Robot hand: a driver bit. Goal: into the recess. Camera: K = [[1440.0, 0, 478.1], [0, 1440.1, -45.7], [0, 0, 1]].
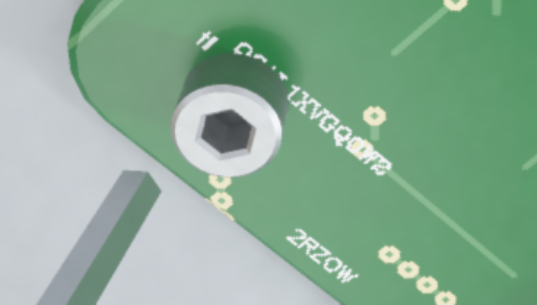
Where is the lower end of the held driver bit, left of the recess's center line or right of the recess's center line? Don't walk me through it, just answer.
left

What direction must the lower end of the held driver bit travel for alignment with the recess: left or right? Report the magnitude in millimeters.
4.7 mm right

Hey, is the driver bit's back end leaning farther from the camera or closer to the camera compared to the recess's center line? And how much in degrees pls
3° closer

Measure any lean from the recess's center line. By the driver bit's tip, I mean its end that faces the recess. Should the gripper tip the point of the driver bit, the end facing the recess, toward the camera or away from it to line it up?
Toward the camera

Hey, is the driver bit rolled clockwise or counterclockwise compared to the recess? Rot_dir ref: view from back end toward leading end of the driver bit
clockwise

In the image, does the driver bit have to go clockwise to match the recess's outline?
No.

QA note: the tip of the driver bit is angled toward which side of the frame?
Right

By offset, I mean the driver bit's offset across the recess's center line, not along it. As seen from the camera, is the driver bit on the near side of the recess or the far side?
near
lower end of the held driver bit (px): (138, 188)
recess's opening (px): (225, 134)
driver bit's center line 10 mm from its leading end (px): (86, 273)
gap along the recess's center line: 12.0 mm
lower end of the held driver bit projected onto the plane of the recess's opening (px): (172, 91)
